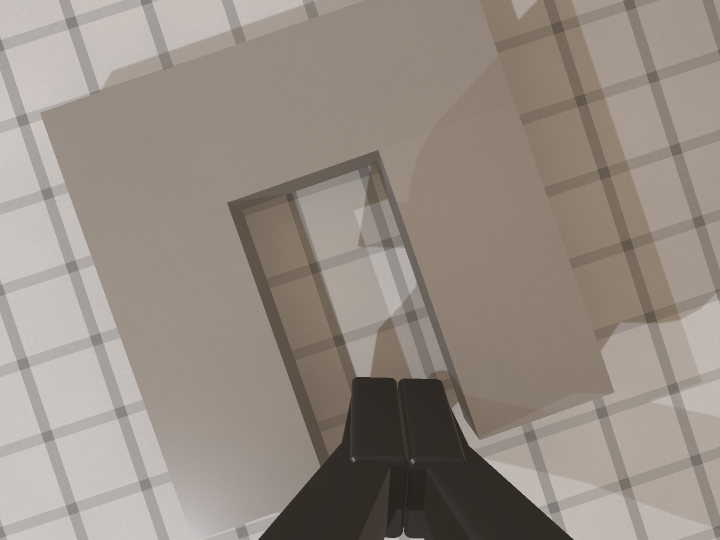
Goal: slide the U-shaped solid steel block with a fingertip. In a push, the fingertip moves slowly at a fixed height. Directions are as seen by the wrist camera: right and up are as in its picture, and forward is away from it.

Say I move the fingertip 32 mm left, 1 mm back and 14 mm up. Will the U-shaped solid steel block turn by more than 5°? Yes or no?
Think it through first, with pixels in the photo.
The push goes from (395, 411) to (244, 347).
In the photo, it goes mostly left.
The center of mass is at (324, 234).
The push's line passes below the center of mass.
Pushing left, below the center of mass, turns it clockwise.
Answer: Yes

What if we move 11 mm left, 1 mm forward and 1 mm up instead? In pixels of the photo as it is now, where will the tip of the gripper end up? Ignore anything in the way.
(341, 406)

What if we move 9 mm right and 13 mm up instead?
(440, 352)
